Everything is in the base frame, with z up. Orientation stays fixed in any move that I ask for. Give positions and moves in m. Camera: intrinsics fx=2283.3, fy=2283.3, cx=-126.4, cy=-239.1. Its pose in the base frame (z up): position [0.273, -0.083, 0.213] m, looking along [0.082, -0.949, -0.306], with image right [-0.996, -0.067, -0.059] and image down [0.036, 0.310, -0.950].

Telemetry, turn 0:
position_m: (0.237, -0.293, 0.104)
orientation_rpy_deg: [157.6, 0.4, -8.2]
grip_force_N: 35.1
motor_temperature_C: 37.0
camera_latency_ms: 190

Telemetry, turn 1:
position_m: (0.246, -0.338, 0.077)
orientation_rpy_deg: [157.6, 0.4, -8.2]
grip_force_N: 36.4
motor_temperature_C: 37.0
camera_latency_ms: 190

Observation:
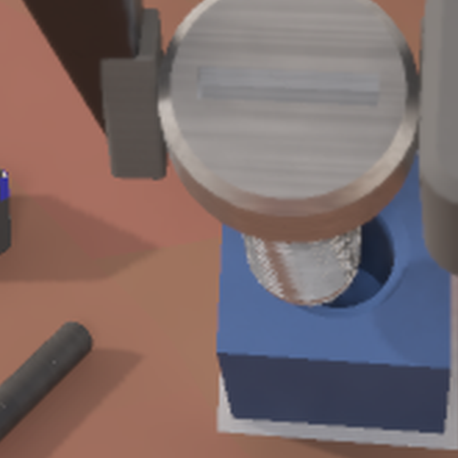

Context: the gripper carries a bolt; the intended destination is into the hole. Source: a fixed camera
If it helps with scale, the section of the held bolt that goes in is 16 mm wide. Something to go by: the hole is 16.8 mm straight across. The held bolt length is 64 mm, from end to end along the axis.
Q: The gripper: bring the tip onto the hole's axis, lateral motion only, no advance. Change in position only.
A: (-0.005, -0.002, 0.002)

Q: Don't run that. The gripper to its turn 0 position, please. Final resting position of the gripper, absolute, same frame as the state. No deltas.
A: (0.237, -0.293, 0.104)
